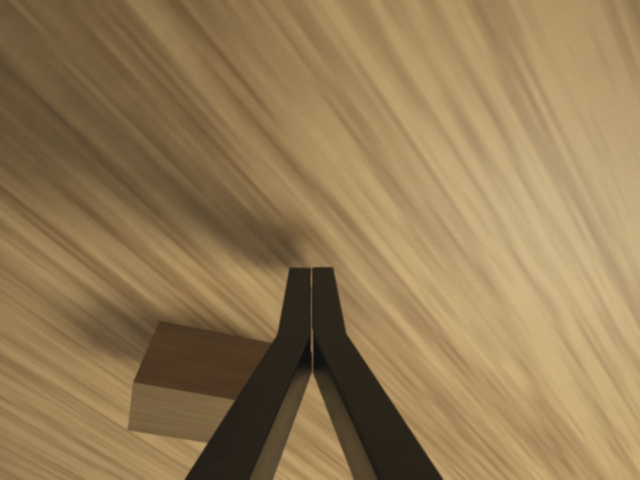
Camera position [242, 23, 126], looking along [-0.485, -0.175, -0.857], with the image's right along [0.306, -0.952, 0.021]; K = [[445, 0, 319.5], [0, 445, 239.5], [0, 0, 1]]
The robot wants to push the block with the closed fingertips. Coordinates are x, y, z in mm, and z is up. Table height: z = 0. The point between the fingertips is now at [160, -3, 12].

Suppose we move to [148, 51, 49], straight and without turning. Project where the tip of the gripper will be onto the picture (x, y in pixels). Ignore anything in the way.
[80, 367]

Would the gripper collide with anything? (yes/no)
no
